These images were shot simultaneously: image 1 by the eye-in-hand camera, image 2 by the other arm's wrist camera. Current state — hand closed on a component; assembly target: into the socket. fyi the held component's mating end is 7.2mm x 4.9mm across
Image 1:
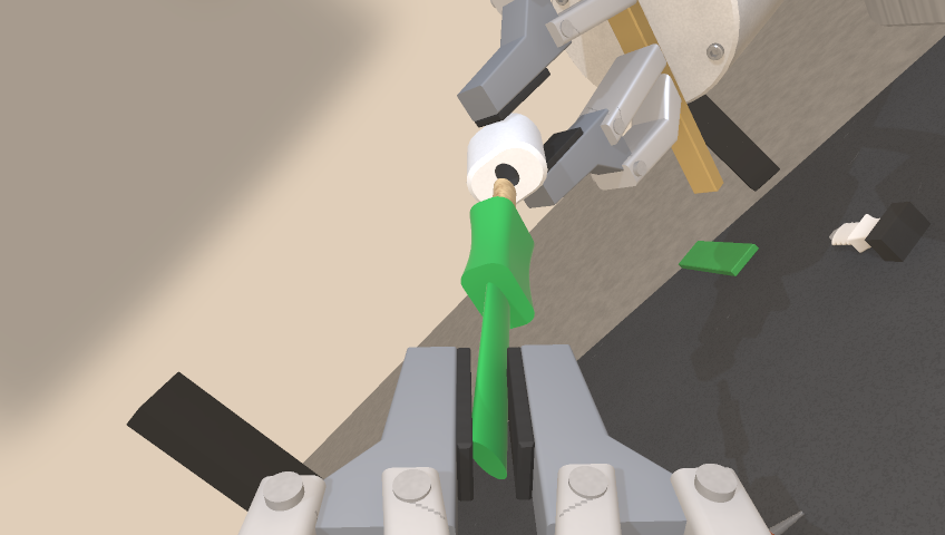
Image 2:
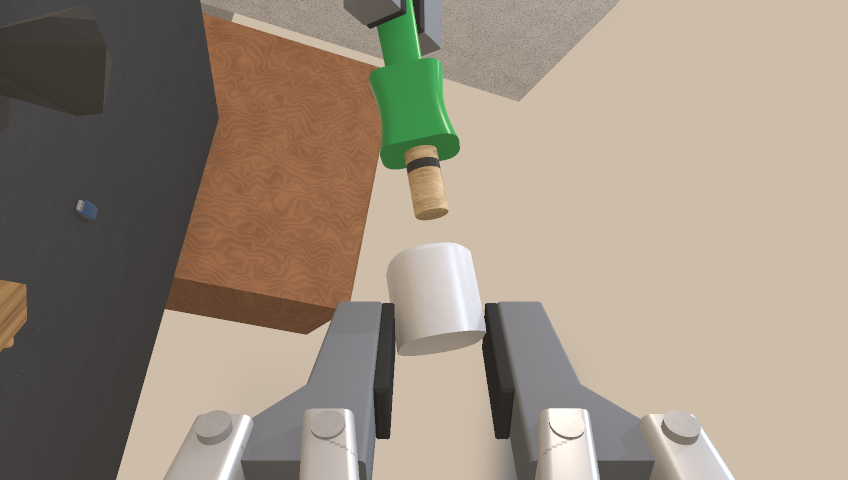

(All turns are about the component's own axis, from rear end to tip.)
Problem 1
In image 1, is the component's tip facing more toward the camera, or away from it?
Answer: away

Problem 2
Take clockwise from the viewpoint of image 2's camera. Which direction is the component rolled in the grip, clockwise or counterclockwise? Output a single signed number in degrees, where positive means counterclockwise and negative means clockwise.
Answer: -26

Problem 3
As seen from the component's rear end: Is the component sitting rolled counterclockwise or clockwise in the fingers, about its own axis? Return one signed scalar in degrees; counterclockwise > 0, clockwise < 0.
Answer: 26

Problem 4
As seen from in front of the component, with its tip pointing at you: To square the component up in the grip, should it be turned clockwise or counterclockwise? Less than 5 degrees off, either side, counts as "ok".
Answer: counterclockwise

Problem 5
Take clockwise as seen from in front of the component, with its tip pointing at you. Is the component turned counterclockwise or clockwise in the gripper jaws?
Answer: clockwise
